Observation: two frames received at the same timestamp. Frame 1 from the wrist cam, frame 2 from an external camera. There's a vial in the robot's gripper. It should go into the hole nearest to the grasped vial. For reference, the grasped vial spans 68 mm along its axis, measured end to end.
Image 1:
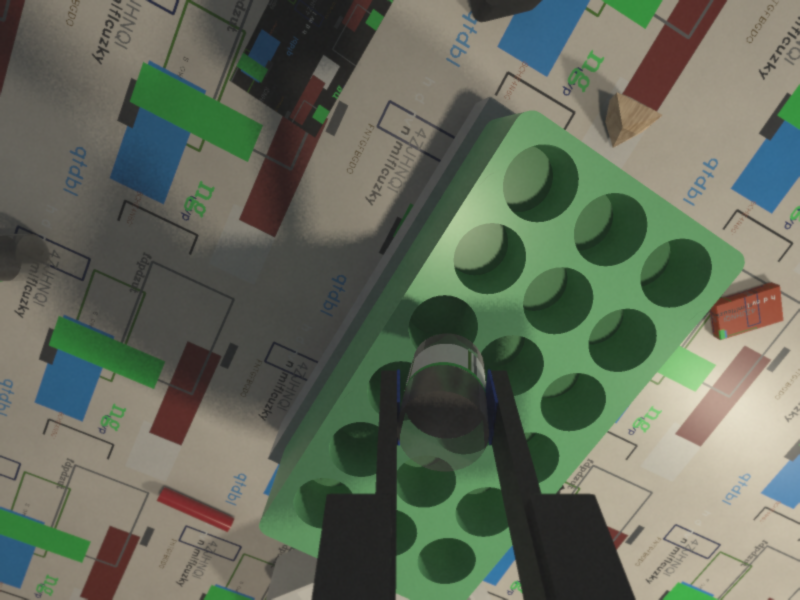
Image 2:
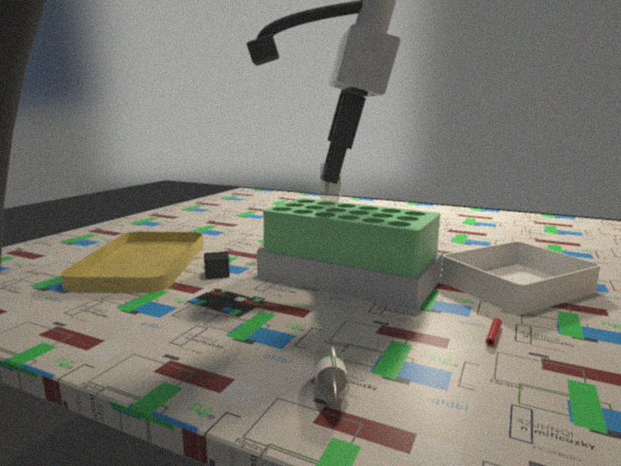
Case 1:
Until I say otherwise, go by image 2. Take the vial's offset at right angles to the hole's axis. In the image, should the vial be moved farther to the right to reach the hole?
No

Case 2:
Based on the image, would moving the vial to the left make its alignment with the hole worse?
No

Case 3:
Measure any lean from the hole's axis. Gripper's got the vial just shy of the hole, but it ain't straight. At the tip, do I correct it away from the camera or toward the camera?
Toward

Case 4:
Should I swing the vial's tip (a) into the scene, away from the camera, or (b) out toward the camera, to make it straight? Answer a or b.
b

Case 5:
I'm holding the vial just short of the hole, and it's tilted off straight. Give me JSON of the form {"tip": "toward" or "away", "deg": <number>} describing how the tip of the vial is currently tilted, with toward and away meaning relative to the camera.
{"tip": "away", "deg": 9}

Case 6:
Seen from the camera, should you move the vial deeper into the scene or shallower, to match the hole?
Shallower

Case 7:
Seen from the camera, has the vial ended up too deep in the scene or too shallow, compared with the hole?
Too deep
